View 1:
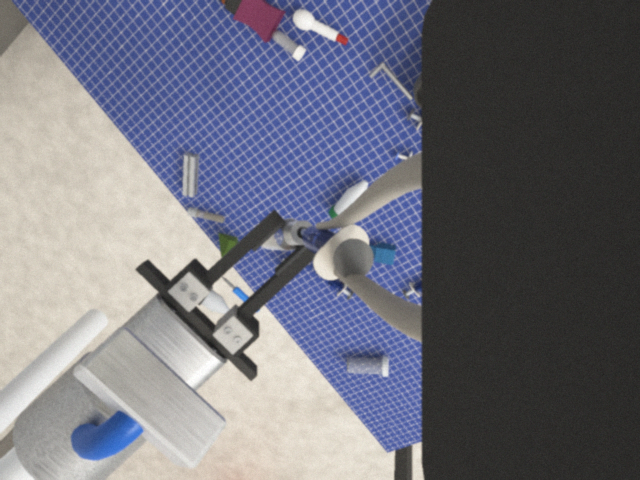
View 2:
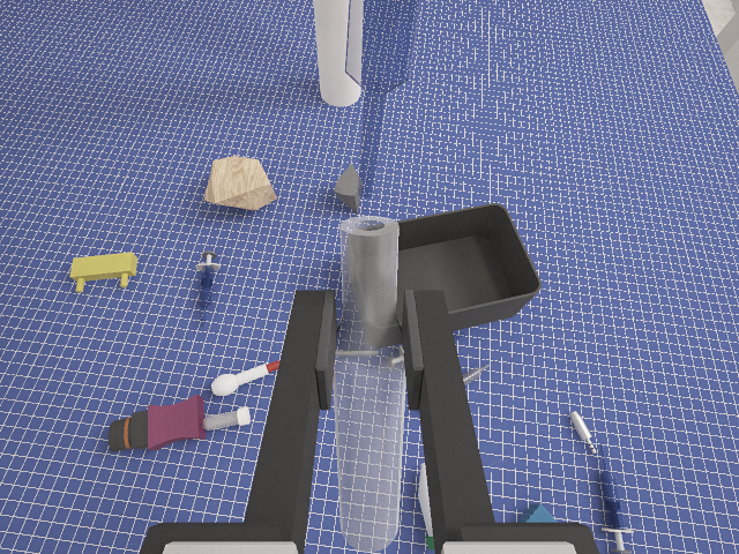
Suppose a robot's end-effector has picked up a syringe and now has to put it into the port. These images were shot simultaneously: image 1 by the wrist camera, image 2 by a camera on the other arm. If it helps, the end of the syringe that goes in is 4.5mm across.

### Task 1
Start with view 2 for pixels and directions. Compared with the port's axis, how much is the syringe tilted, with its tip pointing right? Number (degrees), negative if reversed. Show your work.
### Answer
Tip at [365, 194]
30 mm back along its center line: [380, 43]
If it were straight, that would be at [364, 42]
The difference has a component of 15.6 px right
At about 5.26 px/mm, that's 15.6 / 5.26 = 3.0 mm
Its back end leans asin(3.0 / 30) = 6° that way, so its tip points left
So: -6
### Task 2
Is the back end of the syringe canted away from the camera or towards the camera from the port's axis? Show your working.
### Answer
If it were straight, the syringe would be seen about 74° from end-on
It's seen about 68° from end-on
Its back end leans 74 - 68 = 6° towards the camera, so its tip points away from the camera
So: Towards
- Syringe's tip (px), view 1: [303, 232]
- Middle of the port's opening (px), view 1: [303, 232]
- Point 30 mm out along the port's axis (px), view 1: [316, 230]
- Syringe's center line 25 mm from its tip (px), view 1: [315, 238]
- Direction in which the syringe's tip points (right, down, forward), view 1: [-0.25, -0.14, 0.96]
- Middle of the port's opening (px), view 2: [369, 225]
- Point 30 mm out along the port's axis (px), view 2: [369, 85]
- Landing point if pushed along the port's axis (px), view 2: [365, 226]
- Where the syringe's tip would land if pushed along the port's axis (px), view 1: [300, 232]
